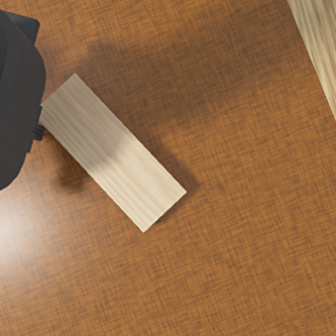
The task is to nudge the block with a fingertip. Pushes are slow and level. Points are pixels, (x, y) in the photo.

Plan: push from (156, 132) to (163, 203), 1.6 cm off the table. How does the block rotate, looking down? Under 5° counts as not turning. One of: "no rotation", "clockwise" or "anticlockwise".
clockwise
